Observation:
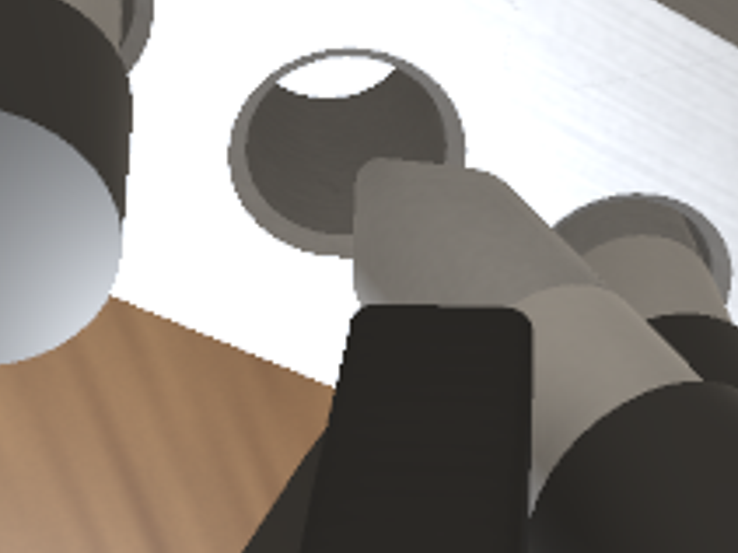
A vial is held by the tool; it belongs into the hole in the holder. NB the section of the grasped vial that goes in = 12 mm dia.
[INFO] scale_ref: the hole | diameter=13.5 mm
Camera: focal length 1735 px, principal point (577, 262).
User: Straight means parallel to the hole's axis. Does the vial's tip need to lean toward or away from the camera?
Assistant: It needs to lean away from the camera.

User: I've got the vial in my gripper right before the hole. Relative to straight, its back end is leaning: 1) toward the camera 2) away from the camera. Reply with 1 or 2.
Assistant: 2

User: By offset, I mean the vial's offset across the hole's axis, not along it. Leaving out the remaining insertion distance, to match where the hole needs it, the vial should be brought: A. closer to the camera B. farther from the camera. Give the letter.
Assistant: A

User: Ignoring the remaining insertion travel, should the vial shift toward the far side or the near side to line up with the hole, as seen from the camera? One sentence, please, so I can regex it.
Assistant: It should shift toward the near side.

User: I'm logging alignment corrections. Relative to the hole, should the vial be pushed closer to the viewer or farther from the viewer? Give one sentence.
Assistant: It should be pushed closer to the viewer.

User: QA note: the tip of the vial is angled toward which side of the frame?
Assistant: Left

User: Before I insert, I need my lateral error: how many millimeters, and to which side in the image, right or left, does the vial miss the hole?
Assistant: 1.6 mm, right

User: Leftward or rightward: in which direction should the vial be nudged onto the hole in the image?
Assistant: Leftward
